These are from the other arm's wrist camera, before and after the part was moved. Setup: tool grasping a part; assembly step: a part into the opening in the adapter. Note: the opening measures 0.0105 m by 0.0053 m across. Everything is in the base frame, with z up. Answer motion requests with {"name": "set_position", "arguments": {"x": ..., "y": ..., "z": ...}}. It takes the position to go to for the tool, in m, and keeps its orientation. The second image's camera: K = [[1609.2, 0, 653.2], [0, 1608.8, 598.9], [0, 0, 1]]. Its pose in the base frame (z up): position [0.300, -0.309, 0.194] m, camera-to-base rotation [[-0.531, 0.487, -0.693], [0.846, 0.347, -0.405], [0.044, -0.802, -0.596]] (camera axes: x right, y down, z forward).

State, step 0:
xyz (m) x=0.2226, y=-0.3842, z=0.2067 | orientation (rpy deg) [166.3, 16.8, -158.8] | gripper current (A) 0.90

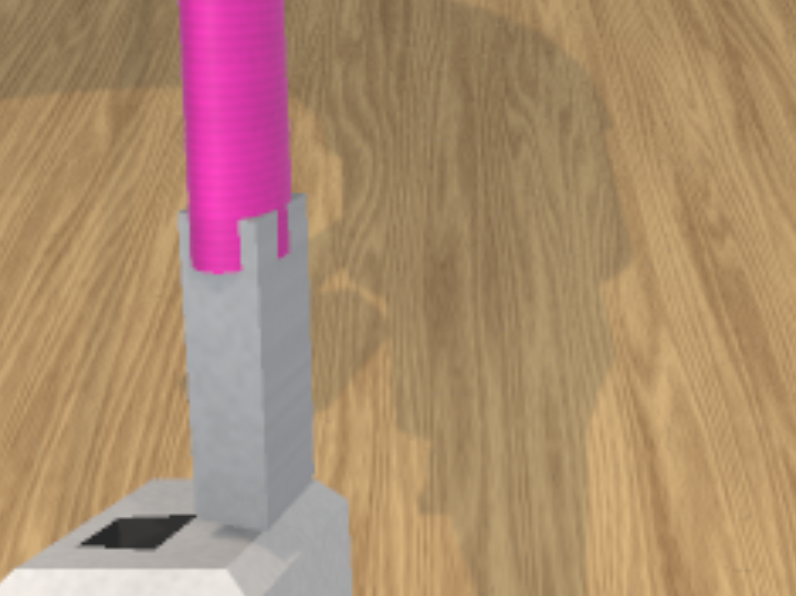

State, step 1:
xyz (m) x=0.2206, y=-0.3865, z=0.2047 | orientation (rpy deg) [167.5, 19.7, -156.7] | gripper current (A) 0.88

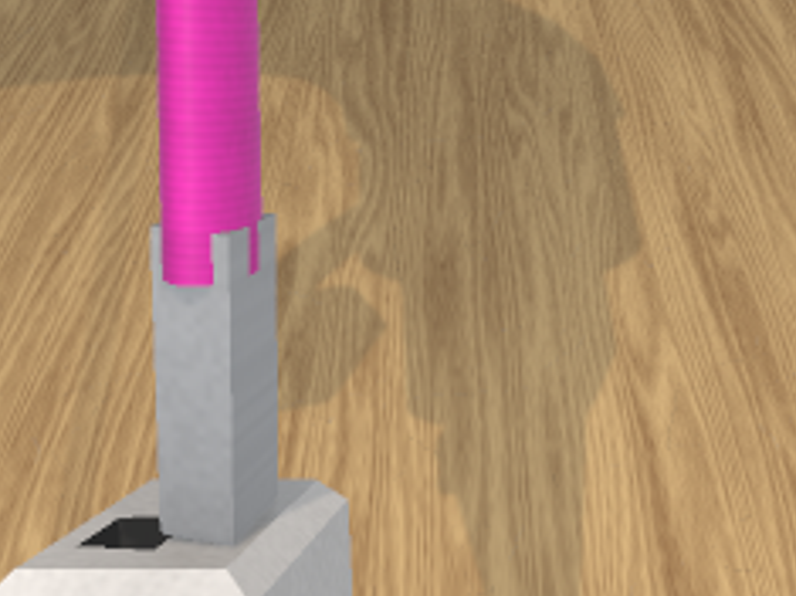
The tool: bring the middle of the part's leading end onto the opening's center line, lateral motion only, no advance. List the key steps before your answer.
Now at x=0.2206, y=-0.3865, z=0.2047
Move by x=0.0030, y=-0.0044, z=-0.0002
x: 0.2206 + 0.0030 = 0.2236
y: -0.3865 - 0.0044 = -0.3909
z: 0.2047 - 0.0002 = 0.2045
Answer: {"name": "set_position", "arguments": {"x": 0.2236, "y": -0.3909, "z": 0.2045}}
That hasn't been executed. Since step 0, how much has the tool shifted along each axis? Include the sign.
x=-0.0020, y=-0.0023, z=-0.0020
